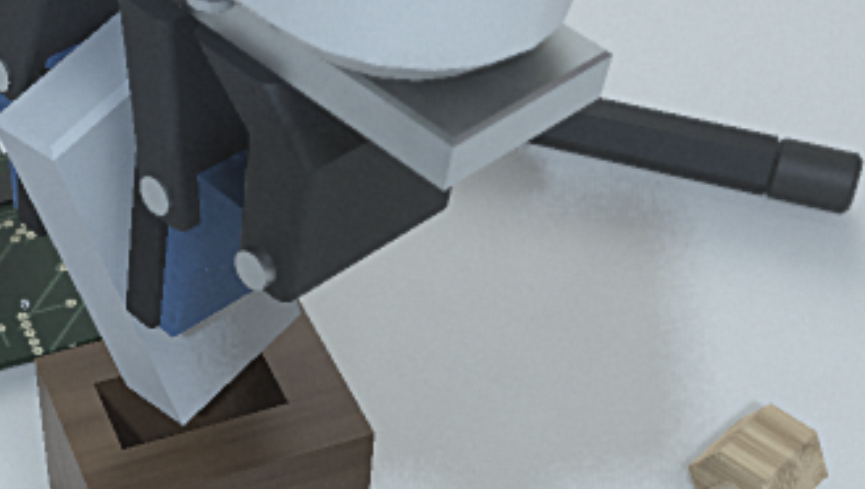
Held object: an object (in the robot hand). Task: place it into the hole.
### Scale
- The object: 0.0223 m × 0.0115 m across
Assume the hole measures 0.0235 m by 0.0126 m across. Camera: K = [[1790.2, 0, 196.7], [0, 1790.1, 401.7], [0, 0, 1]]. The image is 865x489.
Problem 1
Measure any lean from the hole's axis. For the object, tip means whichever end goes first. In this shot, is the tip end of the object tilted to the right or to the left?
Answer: It's tilted to the right.
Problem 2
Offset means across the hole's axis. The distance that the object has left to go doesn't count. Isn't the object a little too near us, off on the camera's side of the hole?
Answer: No
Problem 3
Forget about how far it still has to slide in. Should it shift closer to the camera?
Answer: Yes
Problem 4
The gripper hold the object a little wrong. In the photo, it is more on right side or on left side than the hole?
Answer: Right side
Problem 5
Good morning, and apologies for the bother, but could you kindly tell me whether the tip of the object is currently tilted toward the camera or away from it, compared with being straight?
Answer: Away
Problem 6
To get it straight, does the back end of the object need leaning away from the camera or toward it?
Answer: Away from the camera
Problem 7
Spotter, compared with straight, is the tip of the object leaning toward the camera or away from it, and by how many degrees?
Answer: Away from the camera, 4°
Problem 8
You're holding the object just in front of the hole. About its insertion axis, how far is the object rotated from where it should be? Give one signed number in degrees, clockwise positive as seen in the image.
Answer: -23°
